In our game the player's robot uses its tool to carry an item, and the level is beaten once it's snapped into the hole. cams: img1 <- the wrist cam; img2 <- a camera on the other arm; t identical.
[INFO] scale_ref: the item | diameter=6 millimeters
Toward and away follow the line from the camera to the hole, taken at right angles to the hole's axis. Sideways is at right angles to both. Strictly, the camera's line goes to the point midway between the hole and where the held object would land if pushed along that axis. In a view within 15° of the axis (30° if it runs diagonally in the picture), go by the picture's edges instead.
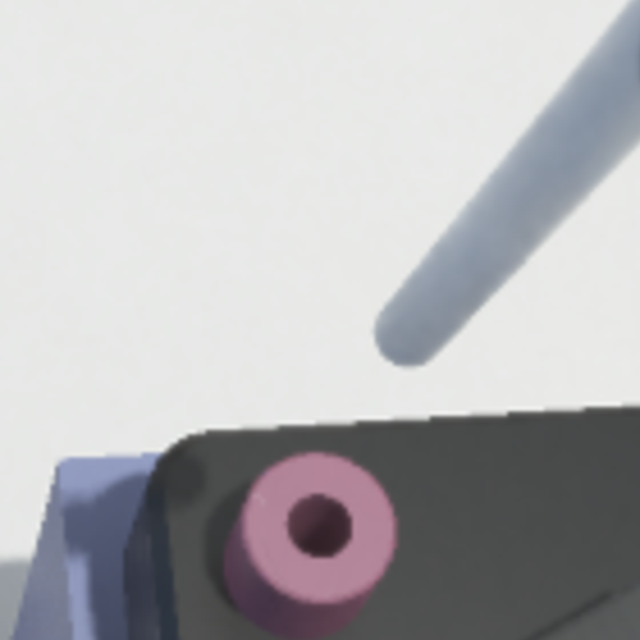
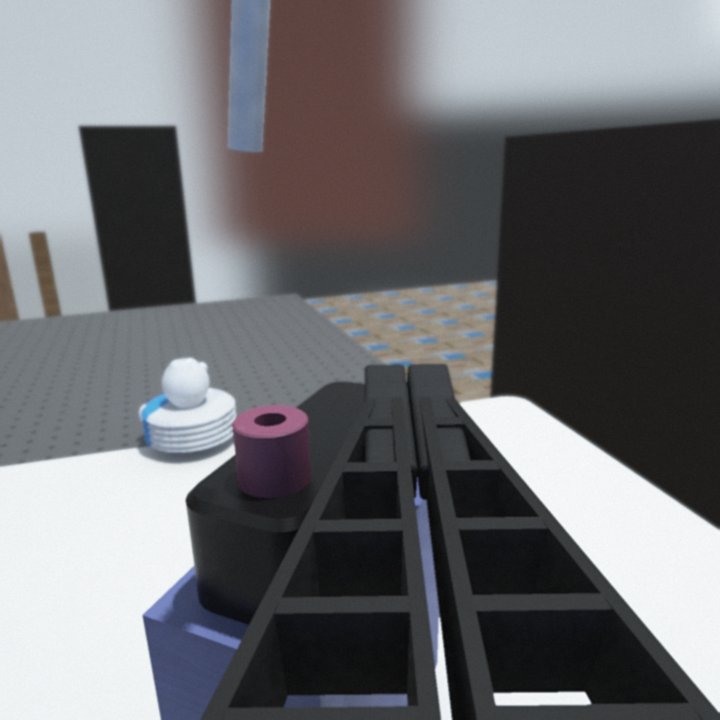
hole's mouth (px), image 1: (319, 526)
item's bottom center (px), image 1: (408, 332)
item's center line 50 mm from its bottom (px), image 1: (529, 195)
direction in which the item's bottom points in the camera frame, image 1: [-0.14, 0.25, 0.96]
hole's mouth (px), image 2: (270, 419)
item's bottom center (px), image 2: (245, 149)
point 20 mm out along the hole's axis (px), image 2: (263, 326)
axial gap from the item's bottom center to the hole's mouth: 52.6 mm
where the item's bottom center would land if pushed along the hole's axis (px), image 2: (266, 421)
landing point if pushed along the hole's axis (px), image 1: (309, 524)
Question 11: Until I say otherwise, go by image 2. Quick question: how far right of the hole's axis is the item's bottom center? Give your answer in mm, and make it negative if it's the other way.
-0.8
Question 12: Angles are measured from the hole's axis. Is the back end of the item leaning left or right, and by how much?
Right, 7°
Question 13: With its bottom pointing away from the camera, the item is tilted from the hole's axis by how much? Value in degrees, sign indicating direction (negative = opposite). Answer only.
8
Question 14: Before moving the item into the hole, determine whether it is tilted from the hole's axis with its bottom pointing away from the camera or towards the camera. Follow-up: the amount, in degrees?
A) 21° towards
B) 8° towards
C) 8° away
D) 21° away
C
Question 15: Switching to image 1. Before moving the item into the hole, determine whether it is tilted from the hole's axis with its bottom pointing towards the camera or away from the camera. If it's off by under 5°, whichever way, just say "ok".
away
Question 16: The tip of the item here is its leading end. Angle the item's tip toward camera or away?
toward
